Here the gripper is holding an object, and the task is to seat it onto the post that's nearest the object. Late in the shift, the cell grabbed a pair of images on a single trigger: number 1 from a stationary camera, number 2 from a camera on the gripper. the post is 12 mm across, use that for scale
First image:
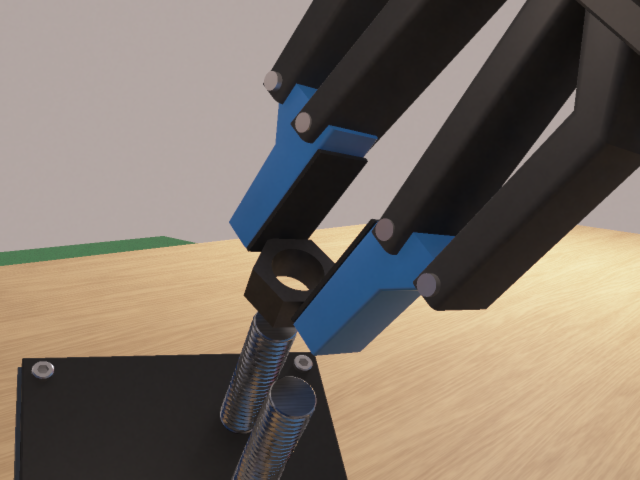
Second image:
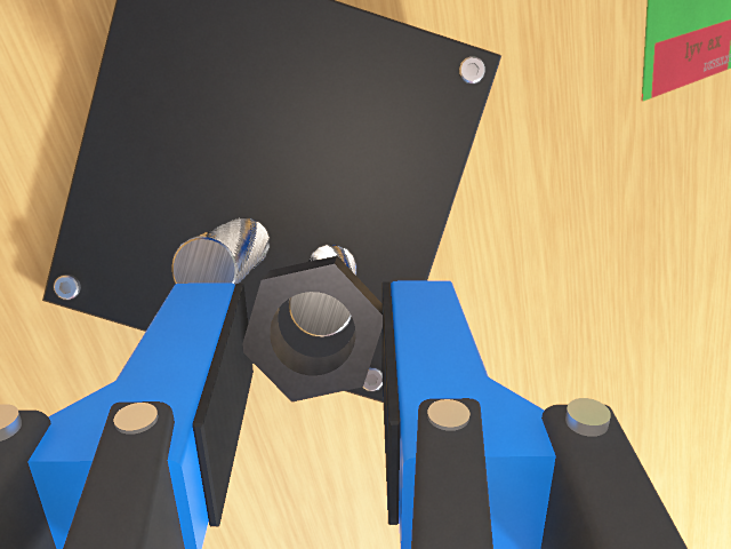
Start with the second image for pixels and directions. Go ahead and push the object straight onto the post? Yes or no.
Yes. It's lined up and straight, so guide it straight on.
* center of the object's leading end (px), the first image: (287, 296)
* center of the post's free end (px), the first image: (276, 322)
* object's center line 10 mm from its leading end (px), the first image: (297, 269)
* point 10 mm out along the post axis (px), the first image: (286, 297)
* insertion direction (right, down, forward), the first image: [-0.28, 0.67, 0.68]
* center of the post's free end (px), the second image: (321, 305)
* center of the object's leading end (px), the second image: (317, 319)
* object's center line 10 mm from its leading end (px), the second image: (312, 333)
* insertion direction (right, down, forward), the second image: [0.00, -0.15, 0.99]
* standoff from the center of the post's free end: 0.0105 m
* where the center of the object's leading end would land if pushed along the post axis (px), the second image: (321, 306)
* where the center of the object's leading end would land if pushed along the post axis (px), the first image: (276, 322)
